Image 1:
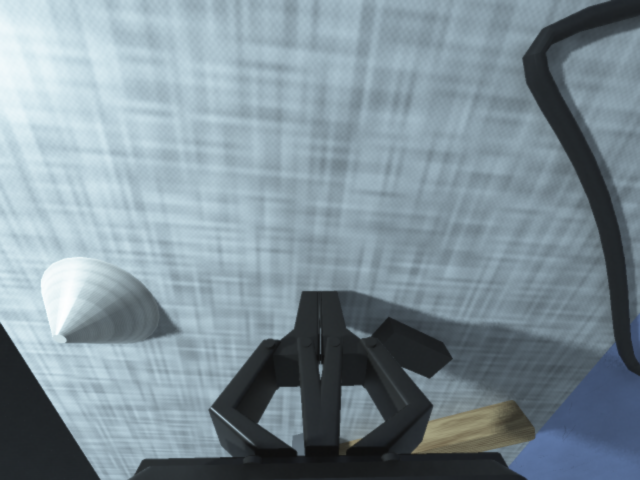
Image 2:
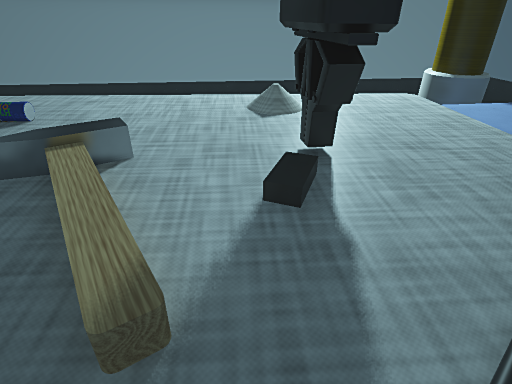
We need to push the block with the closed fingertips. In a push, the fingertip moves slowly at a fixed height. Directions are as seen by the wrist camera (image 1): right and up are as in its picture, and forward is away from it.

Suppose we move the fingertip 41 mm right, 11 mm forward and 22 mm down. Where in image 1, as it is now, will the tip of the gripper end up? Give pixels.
(384, 335)

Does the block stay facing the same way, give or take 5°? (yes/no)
yes
